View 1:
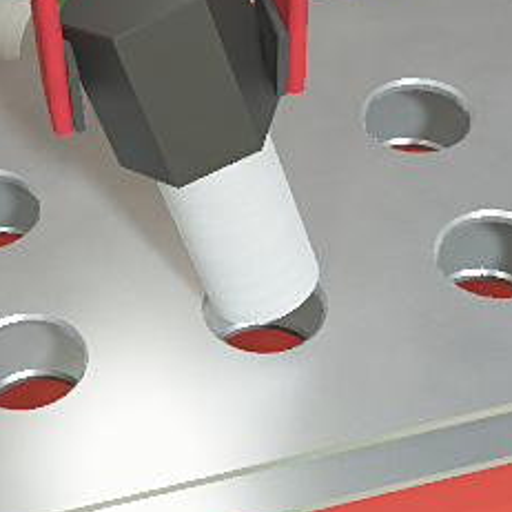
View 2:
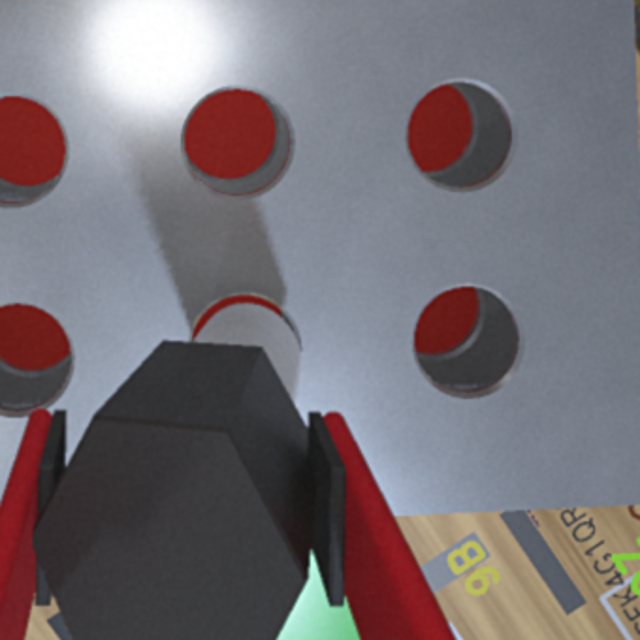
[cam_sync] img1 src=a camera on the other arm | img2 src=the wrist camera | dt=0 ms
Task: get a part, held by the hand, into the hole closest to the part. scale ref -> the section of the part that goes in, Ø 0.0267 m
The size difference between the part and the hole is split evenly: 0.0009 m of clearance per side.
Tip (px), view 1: (264, 283)
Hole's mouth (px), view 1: (264, 306)
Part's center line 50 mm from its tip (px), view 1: (196, 117)
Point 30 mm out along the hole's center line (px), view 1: (265, 215)
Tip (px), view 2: (248, 358)
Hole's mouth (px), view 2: (244, 350)
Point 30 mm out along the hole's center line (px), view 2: (262, 413)
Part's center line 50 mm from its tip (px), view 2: (210, 445)
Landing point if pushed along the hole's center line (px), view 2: (245, 346)
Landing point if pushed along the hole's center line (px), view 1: (264, 303)
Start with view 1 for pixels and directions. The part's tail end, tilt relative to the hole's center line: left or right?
Left
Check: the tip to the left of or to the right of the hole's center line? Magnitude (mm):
0.0 mm
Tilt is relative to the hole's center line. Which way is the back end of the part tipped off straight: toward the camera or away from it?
The back end is tipped away from the camera.
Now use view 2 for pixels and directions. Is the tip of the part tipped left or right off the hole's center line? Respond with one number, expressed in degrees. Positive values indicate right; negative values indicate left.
13
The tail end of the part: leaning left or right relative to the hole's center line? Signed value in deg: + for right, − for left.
-13
